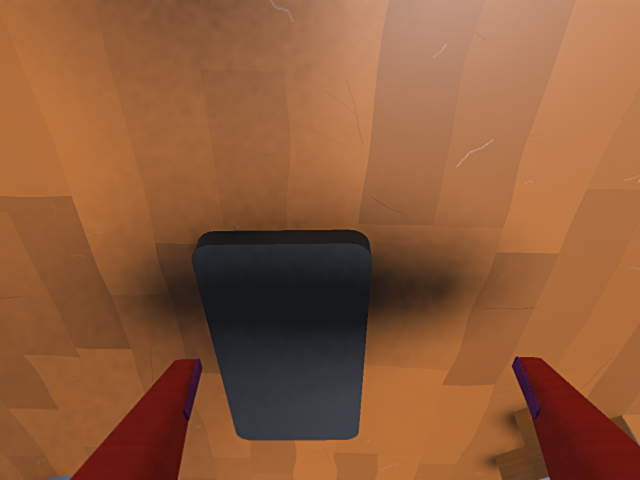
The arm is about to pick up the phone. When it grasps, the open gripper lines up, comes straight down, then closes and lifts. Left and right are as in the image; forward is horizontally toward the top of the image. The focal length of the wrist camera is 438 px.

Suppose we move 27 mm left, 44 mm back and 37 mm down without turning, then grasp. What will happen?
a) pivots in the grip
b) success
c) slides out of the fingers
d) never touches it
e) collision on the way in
b

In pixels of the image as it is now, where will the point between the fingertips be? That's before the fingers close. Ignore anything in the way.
(286, 353)

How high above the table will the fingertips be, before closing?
4 mm

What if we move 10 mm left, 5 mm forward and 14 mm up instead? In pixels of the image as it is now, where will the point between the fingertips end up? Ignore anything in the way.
(325, 393)
